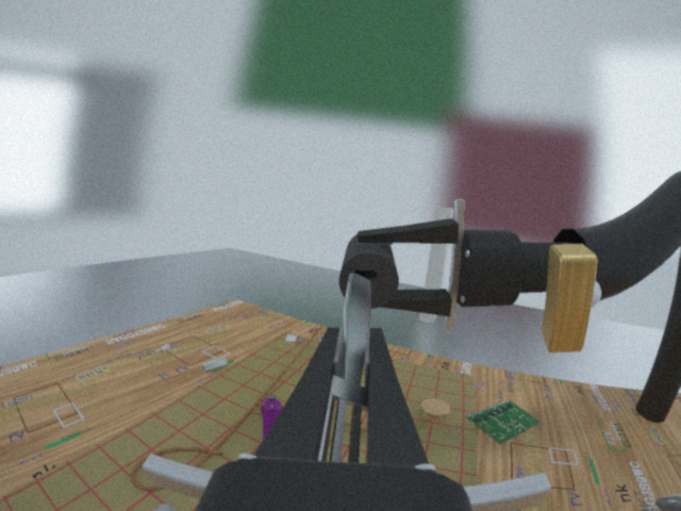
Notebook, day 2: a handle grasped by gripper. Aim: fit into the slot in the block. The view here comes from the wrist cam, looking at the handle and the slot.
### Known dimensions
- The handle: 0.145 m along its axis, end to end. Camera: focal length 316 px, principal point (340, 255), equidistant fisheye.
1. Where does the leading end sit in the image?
(359, 277)
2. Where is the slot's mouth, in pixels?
(364, 274)
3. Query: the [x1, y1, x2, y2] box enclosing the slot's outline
[352, 270, 377, 279]
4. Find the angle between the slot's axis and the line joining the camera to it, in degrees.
20.2°
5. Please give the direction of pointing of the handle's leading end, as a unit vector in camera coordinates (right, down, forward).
[0.08, -0.29, 0.95]
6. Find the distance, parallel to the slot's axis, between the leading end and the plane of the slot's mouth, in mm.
1.6 mm
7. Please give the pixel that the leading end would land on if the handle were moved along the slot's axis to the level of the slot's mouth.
(359, 277)
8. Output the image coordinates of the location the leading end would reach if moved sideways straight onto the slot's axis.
(364, 275)
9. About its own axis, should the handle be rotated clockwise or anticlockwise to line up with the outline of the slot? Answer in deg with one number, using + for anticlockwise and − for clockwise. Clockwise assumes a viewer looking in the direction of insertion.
26.5
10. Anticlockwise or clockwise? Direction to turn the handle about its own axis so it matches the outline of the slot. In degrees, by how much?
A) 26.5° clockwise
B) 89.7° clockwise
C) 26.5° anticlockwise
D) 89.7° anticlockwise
C
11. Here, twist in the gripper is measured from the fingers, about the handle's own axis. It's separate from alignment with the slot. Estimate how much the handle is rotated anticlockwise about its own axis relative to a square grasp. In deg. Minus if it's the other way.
-26.5
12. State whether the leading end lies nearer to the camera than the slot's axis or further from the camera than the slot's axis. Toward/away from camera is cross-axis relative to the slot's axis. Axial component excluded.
further
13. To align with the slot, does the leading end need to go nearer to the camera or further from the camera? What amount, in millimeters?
nearer, 1.9 mm
